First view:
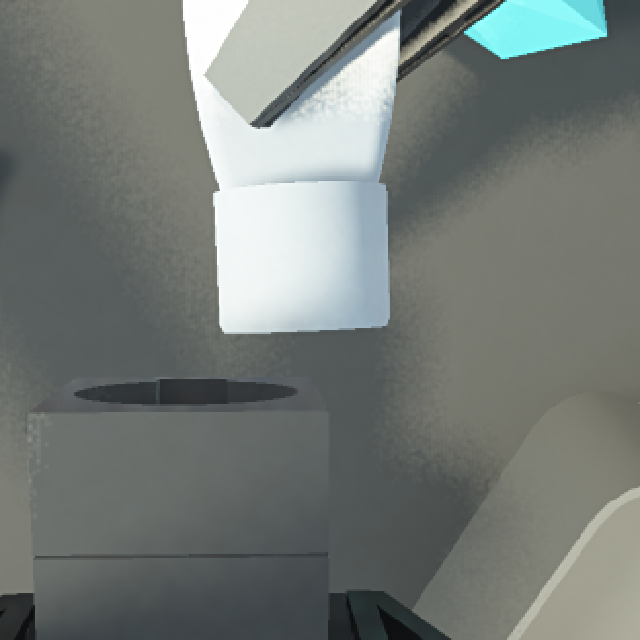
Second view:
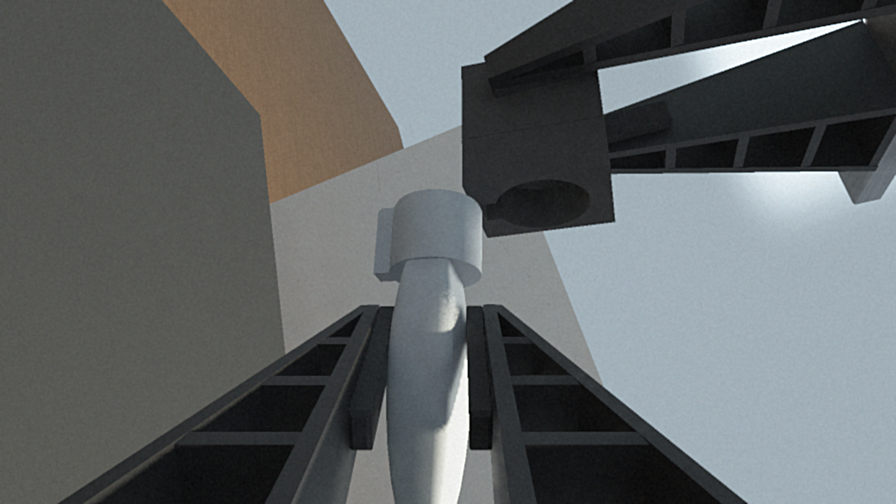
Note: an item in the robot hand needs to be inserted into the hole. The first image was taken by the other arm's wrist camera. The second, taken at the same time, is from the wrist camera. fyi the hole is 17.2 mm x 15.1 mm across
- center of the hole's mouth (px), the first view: (187, 391)
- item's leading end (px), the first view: (305, 329)
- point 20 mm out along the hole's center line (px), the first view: (181, 82)
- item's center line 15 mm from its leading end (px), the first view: (297, 132)
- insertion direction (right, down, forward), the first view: [0.01, 0.98, 0.18]
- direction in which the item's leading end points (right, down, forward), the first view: [0.04, 0.99, 0.15]
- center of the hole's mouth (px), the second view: (542, 205)
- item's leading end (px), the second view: (437, 209)
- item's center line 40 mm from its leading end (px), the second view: (427, 490)
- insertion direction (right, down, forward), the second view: [0.00, -0.90, 0.44]
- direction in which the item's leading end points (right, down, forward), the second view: [0.03, -0.92, 0.40]
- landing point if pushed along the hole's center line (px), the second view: (438, 190)
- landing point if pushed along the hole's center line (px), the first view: (305, 371)
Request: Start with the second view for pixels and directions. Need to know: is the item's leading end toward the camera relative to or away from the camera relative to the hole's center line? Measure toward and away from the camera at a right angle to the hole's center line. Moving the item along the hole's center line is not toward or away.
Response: toward
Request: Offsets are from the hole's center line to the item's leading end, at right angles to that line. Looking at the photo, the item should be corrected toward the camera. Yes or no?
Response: No
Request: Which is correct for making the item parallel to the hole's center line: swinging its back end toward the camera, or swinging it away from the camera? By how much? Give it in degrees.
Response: toward, 2.6°
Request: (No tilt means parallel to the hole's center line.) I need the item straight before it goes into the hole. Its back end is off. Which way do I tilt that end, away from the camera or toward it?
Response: Toward the camera.
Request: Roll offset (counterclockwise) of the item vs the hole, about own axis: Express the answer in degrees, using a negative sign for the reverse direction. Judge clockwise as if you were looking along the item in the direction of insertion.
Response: -3.9
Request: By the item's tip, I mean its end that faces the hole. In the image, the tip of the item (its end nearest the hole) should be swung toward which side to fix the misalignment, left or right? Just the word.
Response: left
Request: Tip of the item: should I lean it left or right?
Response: Left.
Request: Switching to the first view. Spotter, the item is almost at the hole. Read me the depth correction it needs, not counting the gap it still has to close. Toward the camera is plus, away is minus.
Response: +15 mm
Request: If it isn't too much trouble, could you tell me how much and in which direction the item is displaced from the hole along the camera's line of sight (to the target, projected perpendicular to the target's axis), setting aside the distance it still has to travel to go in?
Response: 15 mm away from the camera
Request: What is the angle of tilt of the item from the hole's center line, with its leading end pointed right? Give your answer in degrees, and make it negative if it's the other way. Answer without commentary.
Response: 2.2
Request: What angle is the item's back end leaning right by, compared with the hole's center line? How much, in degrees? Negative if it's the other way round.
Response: -2.2
